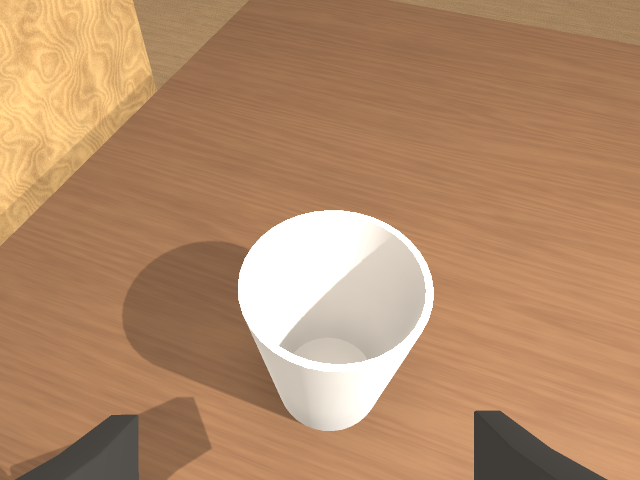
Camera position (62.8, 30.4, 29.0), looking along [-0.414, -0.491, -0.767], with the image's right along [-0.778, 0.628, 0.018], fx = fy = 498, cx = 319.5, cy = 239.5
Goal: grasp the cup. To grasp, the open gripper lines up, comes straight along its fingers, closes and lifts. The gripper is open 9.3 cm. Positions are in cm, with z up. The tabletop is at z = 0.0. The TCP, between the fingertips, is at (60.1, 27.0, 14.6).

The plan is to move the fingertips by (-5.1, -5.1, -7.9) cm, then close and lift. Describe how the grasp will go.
It's held firmly, and lifts cleanly.

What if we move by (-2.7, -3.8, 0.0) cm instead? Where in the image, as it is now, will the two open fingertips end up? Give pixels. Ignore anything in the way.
(162, 309) and (437, 307)

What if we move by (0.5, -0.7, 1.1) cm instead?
(97, 434) and (451, 429)
